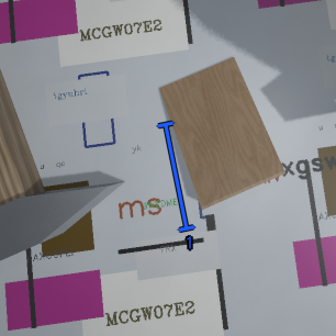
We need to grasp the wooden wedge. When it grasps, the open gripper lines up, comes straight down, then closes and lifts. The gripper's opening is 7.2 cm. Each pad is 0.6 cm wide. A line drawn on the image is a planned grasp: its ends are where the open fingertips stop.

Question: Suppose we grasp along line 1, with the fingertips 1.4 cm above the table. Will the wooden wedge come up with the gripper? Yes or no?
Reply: No
